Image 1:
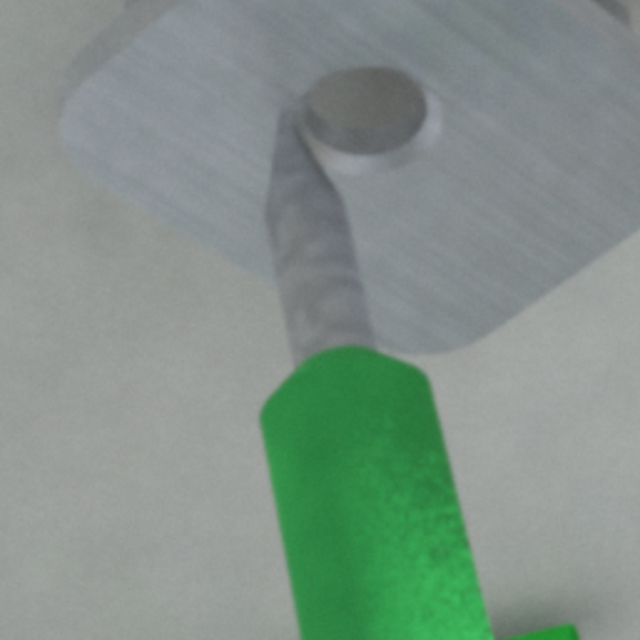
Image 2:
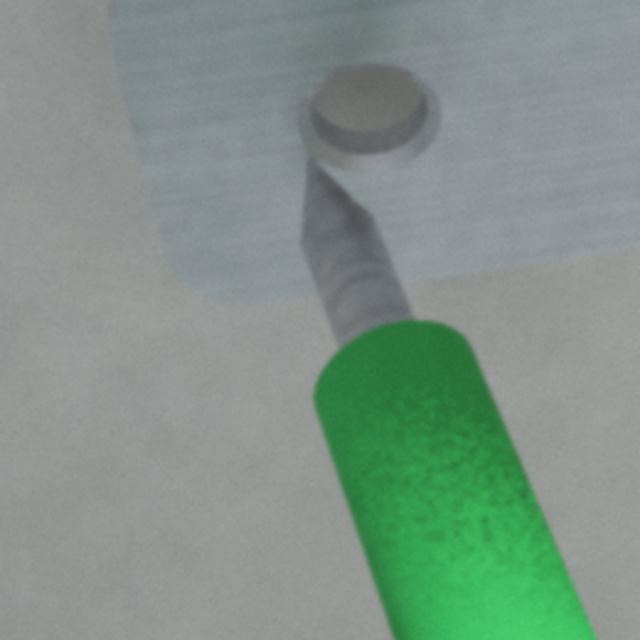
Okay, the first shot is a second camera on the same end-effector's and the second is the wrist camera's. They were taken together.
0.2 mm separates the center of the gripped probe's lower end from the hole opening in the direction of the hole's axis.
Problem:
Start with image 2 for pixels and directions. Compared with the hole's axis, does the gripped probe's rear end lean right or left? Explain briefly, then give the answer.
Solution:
Tip at [311, 164]
30 mm back along its center line: [462, 556]
If it were straight, that would be at [333, 583]
The difference has a component of 131.2 px right
At about 21.7 px/mm, that's 131.2 / 21.7 = 6.0 mm
Its rear end leans asin(6.0 / 30) = 12° that way, so its tip points left
Answer: right
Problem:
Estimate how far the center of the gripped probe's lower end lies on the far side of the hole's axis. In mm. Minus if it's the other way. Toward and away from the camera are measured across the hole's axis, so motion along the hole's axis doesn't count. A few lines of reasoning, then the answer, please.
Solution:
Image 2: tip at [311, 164], hole at [369, 118]
Image 1: tip at [284, 117], hole at [367, 121]
Let g be the gap along the axis, d the offset away from image 2's camera, and s the offset to the right in image 2
s ≈ -3.4 mm
In image 2 it looks 2.3 mm out along the axis: 0.63 g + 0.77 d + 0.02 s = 2.3
In image 1 it looks -4.4 mm across the axis (right is positive): -0.79 d + 0.61 s = -4.4
Solving: g = 0.2 mm, d = 2.9 mm
Answer: +2.9
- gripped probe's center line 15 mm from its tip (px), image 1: [335, 353]
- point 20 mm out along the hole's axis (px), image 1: [389, 411]
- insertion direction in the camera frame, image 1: [-0.13, -0.70, 0.70]
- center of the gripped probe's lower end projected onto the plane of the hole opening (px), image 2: [311, 162]
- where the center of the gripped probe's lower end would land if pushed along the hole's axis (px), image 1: [284, 114]
